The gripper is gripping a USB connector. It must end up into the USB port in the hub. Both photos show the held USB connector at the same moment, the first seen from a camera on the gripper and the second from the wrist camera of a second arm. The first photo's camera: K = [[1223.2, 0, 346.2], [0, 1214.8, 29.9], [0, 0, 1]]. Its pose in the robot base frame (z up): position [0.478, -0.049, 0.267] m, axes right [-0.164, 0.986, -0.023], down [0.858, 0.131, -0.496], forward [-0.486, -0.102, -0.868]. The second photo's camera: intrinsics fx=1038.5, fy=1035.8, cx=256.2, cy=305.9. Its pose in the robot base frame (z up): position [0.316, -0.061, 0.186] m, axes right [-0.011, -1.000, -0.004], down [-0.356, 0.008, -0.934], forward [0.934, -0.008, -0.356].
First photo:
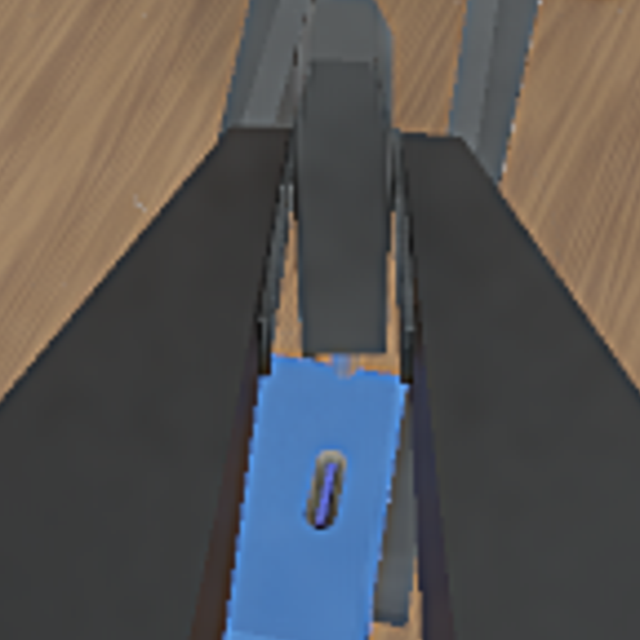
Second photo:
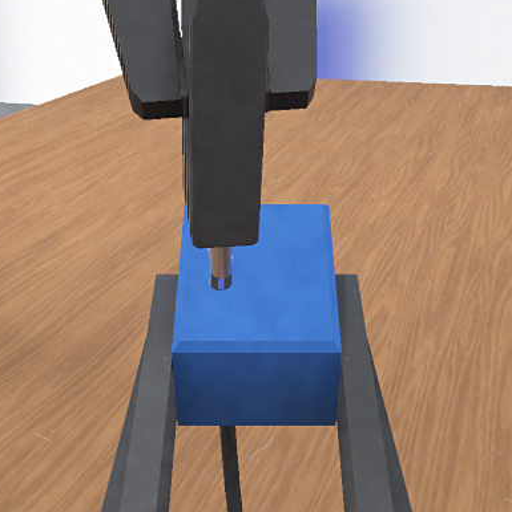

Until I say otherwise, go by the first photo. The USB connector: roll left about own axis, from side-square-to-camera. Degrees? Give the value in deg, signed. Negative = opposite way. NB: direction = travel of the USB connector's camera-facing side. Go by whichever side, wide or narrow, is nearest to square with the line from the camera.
+2

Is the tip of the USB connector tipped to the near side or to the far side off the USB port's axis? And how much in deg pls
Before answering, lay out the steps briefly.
If it were straight, the USB connector would be seen about 37° from end-on
It's seen about 36° from end-on
Its tail end leans 37 - 36 = 1° to the near side, so its tip points to the far side
Final answer: Far side, 1 degree

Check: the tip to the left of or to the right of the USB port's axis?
Right

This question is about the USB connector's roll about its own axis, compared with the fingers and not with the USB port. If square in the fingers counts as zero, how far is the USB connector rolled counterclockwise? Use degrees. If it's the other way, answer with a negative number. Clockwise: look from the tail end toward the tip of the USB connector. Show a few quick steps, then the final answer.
Across its tip, its midline runs from x=333, y=344 to x=357, y=344
Square in the fingers, that would run from x=333, y=344 to x=357, y=344
So it's rolled about 0°
Final answer: 0

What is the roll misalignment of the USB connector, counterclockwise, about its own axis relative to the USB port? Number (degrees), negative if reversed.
+8

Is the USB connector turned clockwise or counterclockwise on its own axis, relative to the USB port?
Counterclockwise

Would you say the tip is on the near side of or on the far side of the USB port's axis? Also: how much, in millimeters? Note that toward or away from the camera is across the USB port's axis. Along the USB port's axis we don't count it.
Far side, 9.9 mm

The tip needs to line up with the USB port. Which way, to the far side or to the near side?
Near side

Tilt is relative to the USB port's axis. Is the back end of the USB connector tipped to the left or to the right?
left
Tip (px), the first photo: x=345, y=344
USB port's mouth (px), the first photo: x=326, y=488
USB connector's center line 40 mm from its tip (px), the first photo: x=344, y=46
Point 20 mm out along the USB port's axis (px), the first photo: x=332, y=368
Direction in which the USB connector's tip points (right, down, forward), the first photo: [0.00, 0.77, 0.64]
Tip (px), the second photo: x=218, y=259
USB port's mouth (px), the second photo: x=221, y=269
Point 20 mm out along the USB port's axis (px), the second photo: x=217, y=154
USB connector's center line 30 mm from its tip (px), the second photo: x=222, y=49
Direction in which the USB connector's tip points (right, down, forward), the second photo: [-0.04, 0.75, 0.66]
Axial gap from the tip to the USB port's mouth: 10.4 mm
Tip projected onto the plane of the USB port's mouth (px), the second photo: x=220, y=317
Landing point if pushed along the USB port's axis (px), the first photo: x=341, y=404
